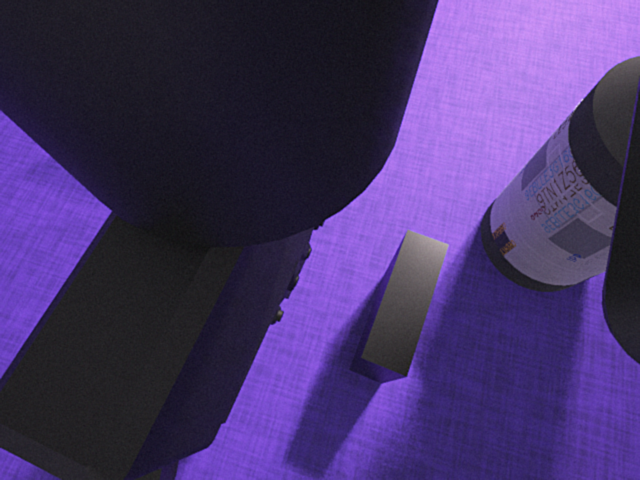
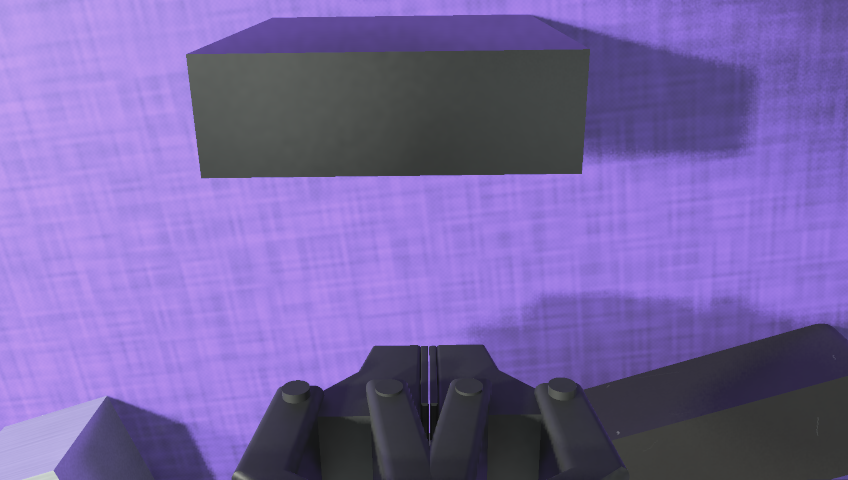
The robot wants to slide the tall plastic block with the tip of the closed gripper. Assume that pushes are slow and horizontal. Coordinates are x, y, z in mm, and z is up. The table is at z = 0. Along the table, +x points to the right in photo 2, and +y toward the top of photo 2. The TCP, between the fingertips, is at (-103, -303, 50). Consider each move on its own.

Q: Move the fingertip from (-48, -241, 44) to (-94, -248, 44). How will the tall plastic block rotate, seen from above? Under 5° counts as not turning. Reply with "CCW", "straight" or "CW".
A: straight

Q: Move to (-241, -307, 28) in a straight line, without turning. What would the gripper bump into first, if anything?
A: Nothing

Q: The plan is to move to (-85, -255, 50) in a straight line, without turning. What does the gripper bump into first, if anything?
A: The tall plastic block

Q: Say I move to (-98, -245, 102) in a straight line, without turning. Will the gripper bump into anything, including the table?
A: No.

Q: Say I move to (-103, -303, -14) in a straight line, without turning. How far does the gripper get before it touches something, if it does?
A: About 51 mm
